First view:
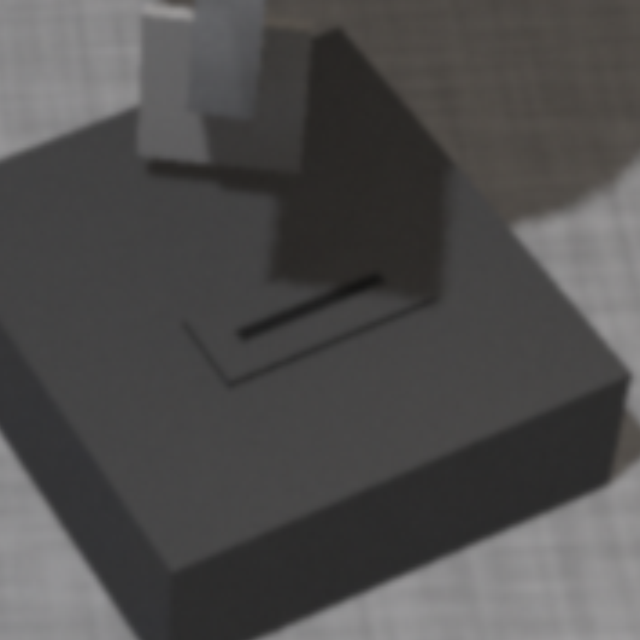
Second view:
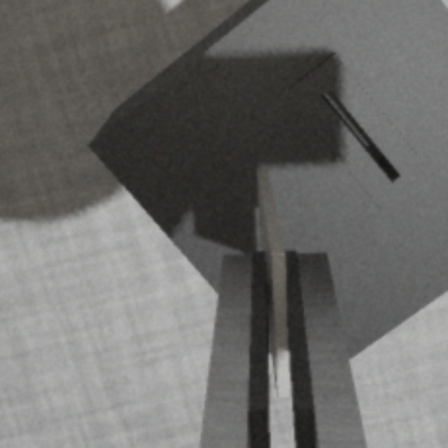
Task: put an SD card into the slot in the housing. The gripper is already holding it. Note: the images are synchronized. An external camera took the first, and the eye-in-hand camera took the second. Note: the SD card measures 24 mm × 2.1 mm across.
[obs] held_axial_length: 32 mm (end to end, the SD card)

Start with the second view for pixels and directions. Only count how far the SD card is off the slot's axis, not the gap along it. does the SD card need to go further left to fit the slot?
no

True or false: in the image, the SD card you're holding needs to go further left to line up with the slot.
False

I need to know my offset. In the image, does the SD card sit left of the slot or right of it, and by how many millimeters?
Left of it, 24.6 mm

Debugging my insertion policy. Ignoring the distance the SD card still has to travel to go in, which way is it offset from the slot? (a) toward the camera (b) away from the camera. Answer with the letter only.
b

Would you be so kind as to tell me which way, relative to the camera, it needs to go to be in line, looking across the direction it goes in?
Toward the camera

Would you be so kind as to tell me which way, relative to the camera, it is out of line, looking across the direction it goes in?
Away from the camera

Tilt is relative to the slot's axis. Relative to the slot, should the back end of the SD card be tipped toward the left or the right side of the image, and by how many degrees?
Toward the left side, 2.0 degrees

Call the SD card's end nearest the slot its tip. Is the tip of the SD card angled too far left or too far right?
Too far left

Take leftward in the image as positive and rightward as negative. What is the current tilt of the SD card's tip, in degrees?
2.0°

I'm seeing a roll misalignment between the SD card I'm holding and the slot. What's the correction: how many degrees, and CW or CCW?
36.4° CCW
